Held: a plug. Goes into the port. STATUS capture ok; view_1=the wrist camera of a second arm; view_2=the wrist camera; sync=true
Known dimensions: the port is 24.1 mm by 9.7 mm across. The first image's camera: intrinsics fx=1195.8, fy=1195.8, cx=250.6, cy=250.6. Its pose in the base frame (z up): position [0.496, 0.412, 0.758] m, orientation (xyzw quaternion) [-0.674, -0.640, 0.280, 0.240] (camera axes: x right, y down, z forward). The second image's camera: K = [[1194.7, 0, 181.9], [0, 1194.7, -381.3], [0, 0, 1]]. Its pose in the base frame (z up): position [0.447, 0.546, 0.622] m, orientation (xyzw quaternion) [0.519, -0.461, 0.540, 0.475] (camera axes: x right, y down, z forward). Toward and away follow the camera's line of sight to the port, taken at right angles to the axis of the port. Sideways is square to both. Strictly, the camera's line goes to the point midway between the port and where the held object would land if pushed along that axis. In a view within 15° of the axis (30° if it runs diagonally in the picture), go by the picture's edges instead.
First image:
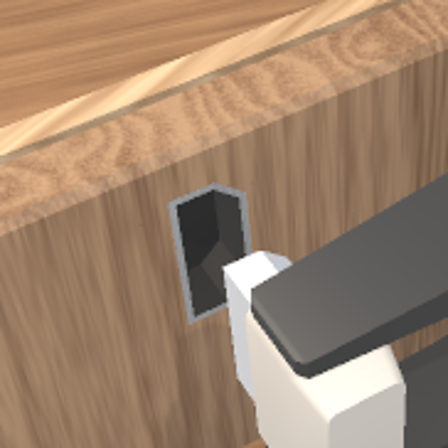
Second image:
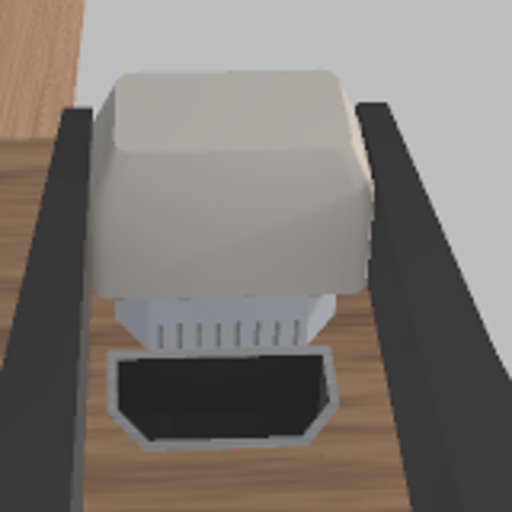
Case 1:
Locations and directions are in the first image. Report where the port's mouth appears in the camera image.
(214, 251)
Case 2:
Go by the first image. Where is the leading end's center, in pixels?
(259, 310)
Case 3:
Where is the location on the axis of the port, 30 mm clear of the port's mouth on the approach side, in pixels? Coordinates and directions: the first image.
(320, 392)
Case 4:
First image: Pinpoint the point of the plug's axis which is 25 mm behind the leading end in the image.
(355, 438)
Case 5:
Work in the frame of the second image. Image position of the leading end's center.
(224, 310)
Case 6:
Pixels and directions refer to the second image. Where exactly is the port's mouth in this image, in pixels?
(222, 396)
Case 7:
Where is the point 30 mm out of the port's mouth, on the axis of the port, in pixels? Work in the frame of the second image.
(228, 193)
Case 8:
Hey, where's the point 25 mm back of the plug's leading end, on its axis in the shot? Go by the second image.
(229, 130)
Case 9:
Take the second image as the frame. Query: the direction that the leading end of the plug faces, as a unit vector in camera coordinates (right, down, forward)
[-0.01, 0.94, 0.35]
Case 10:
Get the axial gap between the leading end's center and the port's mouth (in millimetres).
13.4 mm
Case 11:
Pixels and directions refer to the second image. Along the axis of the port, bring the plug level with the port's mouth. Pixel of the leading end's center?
(222, 397)
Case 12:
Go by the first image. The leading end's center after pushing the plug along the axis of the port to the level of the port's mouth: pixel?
(215, 251)
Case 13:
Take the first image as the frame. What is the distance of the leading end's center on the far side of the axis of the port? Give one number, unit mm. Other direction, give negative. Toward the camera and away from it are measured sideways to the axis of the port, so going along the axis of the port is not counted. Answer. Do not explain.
0.0
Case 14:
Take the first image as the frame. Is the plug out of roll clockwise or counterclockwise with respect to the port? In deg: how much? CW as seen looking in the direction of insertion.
0°
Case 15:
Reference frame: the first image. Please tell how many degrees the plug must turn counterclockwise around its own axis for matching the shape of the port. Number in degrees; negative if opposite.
0
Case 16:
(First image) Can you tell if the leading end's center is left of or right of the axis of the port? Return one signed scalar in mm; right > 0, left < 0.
0.0
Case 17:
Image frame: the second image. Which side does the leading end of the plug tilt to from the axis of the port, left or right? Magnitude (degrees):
0°
